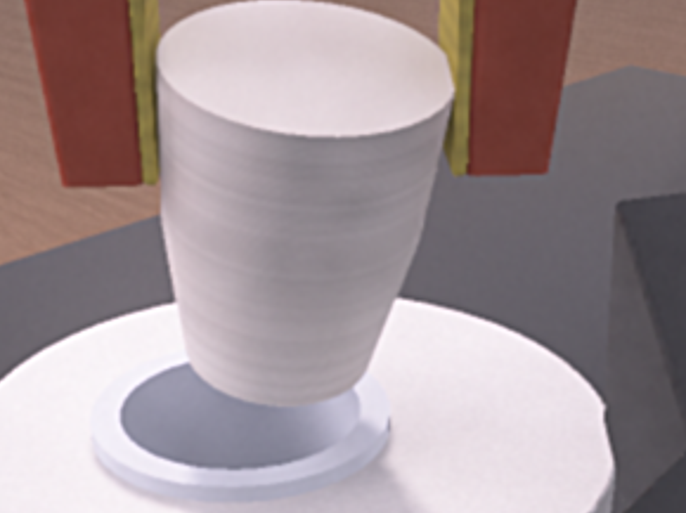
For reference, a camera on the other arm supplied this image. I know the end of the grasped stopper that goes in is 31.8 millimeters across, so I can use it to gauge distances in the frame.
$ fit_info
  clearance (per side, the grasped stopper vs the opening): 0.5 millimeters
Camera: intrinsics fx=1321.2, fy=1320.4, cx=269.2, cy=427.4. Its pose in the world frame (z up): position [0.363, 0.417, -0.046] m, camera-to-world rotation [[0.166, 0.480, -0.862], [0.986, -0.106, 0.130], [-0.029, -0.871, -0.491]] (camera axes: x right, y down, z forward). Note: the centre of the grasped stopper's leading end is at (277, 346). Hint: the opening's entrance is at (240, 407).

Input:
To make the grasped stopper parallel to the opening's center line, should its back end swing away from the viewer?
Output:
yes
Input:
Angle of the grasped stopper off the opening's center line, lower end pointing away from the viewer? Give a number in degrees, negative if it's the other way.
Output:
12
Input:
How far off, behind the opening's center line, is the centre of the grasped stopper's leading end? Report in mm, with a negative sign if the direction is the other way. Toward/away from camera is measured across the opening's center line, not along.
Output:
-0.2
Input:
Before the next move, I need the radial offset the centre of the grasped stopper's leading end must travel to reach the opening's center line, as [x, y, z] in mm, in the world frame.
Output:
[-0.9, -5.3, 0.0]
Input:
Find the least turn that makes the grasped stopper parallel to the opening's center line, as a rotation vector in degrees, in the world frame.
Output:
[4, -12, 0]
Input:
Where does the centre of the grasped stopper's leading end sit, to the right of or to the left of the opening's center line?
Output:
right
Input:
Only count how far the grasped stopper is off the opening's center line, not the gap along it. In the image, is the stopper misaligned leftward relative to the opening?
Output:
No
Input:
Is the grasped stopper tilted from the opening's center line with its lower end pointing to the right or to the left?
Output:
left
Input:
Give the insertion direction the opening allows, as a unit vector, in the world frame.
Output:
[0.00, 0.00, -1.00]
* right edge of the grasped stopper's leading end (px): (370, 350)
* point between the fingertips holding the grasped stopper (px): (302, 157)
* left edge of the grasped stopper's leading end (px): (184, 341)
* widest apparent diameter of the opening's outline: 241 px
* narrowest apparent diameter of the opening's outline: 115 px
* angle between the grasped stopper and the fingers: 13 degrees
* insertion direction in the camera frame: [0.03, 0.87, 0.49]
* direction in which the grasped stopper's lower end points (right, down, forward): [-0.08, 0.75, 0.65]
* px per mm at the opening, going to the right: 7.4
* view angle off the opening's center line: 62 degrees
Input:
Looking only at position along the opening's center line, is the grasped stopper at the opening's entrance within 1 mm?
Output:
no
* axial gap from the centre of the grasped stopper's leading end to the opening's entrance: 9.1 mm
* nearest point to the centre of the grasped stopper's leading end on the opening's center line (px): (237, 346)
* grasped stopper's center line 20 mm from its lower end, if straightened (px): (273, 201)
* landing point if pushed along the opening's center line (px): (279, 406)
